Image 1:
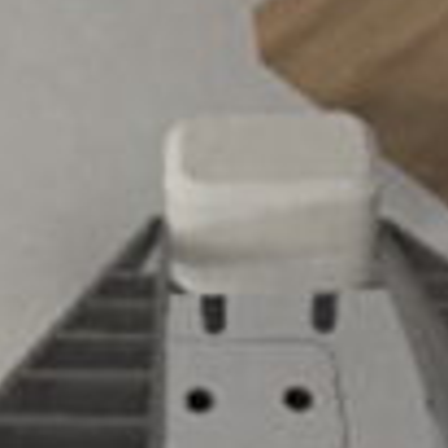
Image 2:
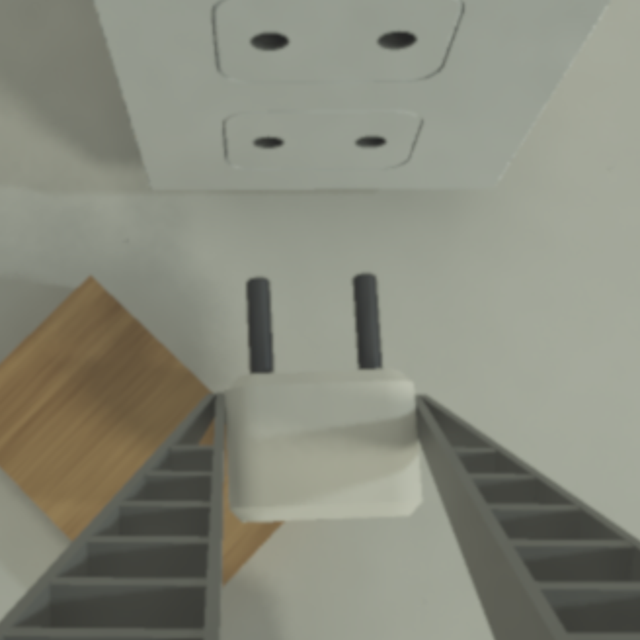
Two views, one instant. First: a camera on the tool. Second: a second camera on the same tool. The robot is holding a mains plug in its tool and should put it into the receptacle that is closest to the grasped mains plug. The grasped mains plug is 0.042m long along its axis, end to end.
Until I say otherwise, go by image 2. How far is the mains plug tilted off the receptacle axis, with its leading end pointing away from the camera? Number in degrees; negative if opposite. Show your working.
If it were straight, the mains plug would be seen about 75° from end-on
It's seen about 77° from end-on
Its rear end leans 77 - 75 = 2° farther from the camera, so its leading end points closer to the camera
So: -2
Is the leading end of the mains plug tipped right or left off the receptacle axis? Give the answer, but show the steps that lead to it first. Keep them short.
Leading end at (311, 277)
30 mm back along its center line: (320, 447)
If it were straight, that would be at (312, 446)
The difference has a component of 7.5 px right
At about 5.83 px/mm, that's 7.5 / 5.83 = 1.3 mm
Its rear end leans asin(1.3 / 30) = 2° that way, so its leading end points left
So: Left
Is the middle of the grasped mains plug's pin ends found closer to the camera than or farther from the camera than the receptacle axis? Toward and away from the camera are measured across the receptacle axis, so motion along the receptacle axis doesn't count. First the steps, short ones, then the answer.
Image 2: leading end at (311, 277), receptacle at (319, 142)
Image 1: leading end at (268, 326), receptacle at (248, 399)
Let g be the gap along the axis, d the offset away from image 2's camera, and s the offset to the right in image 2
s ≈ -1.8 mm
In image 2 it looks 23.6 mm out along the axis: 0.93 g + 0.37 d = 23.6
In image 1 it looks 12.7 mm out along the axis: 0.55 g + 0.82 d - 0.16 s = 12.7
Solving: g = 26.4 mm, d = -2.6 mm
So: Closer
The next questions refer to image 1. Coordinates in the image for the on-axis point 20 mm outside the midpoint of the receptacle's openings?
(254, 336)
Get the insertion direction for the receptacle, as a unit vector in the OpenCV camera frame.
[0.00, 0.73, 0.69]
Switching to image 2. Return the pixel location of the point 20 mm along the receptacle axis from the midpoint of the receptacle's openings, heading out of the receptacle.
(320, 245)
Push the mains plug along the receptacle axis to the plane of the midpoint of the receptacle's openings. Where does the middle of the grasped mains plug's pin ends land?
(309, 136)
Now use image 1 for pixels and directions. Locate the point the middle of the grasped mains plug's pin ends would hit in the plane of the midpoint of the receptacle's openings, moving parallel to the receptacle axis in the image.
(260, 412)
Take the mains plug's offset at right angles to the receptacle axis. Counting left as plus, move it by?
2.4 mm
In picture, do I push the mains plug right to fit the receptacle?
No
